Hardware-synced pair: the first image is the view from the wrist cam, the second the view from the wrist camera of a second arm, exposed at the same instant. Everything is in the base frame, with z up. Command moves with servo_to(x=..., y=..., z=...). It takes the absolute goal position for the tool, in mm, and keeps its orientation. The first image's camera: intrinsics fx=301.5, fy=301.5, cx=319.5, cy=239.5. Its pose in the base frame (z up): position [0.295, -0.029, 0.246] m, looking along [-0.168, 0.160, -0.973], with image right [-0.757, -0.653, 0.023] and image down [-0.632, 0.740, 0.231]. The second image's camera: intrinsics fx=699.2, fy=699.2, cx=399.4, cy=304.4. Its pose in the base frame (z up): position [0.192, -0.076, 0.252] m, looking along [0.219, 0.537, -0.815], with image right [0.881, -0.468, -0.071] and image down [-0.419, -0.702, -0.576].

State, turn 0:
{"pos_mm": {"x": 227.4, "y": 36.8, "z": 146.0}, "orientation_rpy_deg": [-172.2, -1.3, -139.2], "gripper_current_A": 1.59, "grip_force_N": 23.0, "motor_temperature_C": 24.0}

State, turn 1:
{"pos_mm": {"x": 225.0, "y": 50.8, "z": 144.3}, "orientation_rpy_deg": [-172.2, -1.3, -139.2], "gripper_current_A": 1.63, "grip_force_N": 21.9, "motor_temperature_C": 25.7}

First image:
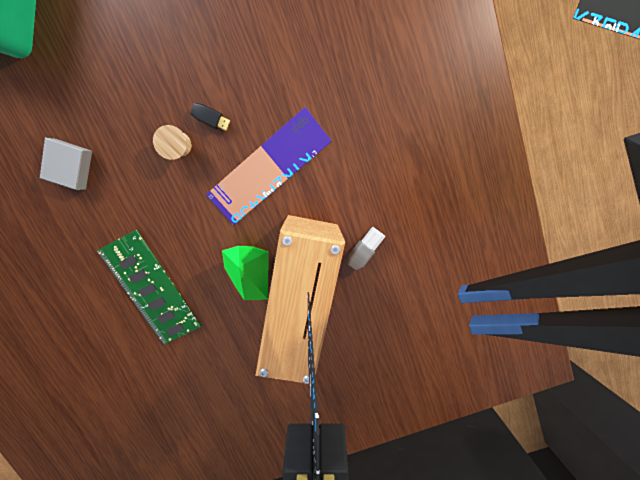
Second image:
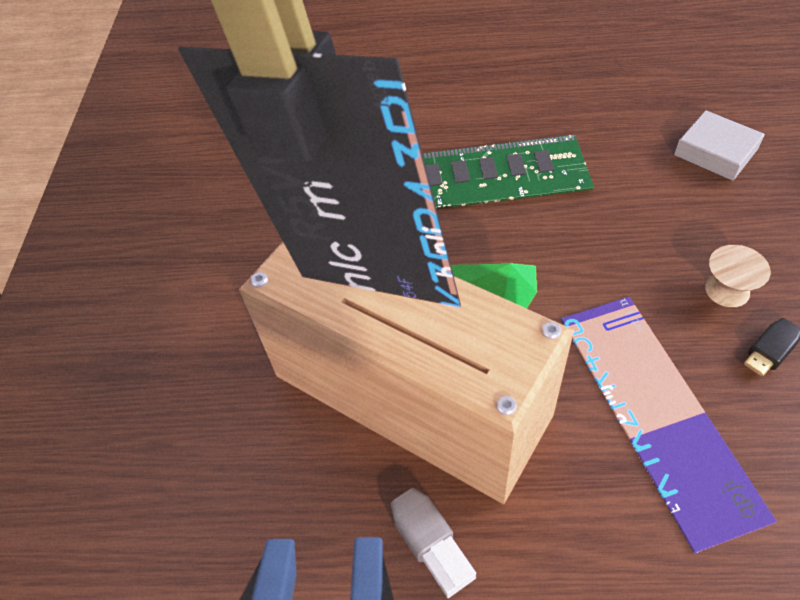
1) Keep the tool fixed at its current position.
servo_to(x=225.0, y=50.8, z=144.3)
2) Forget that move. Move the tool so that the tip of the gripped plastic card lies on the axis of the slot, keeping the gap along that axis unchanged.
servo_to(x=230.7, y=41.2, z=144.3)
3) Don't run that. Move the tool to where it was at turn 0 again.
servo_to(x=227.4, y=36.8, z=146.0)
